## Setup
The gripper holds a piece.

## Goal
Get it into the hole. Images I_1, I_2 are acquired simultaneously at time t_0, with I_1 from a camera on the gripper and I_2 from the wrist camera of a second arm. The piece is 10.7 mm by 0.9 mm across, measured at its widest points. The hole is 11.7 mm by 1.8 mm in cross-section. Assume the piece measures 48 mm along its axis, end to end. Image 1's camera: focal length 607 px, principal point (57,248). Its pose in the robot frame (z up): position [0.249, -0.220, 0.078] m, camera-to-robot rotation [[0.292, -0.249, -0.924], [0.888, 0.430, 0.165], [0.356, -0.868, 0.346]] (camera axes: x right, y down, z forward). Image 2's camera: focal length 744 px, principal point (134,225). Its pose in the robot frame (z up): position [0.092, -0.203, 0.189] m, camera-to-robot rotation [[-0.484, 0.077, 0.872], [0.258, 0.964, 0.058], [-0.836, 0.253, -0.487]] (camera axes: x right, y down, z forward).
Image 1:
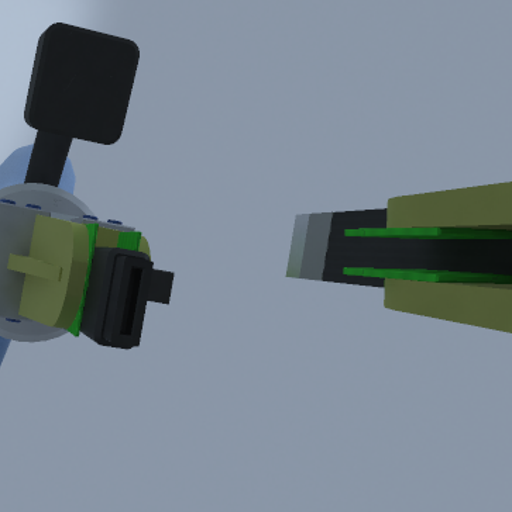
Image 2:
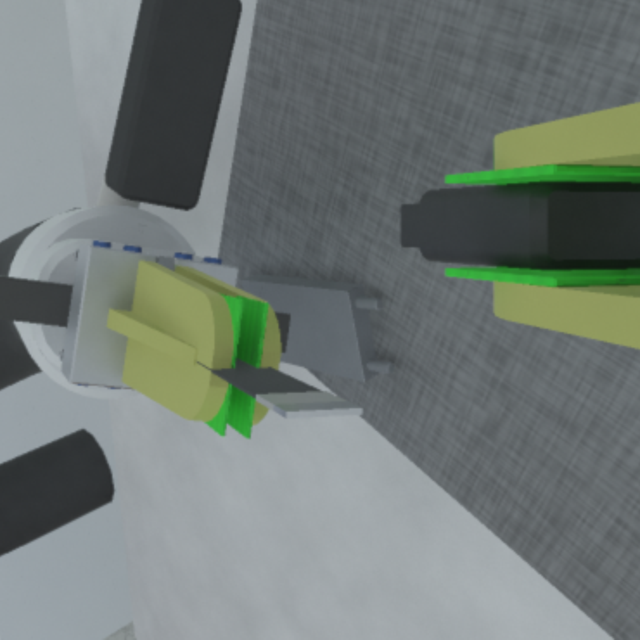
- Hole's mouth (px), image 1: (132,301)
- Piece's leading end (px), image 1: (293,246)
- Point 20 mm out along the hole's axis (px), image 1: (174,316)
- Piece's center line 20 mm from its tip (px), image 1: (374,247)
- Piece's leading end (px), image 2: (324,413)
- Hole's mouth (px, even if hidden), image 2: (455,225)
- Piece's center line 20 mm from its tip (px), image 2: (264,381)
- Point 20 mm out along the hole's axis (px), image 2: (370,225)
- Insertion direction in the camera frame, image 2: [0.22, 0.00, -0.98]
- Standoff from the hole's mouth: 6.6 mm
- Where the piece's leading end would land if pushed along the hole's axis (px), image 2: (350,426)
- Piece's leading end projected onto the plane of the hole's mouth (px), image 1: (272,245)
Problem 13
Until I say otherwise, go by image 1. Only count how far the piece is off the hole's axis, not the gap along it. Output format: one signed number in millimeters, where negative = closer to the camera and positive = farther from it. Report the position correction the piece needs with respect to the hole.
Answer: -24.7
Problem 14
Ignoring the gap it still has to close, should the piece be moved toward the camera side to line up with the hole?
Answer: Yes
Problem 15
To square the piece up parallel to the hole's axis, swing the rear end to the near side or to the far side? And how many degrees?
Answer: 0°
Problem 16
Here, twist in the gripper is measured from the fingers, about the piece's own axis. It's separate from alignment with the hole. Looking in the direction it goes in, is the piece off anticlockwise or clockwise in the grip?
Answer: clockwise
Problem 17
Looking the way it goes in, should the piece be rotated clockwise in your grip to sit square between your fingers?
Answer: No
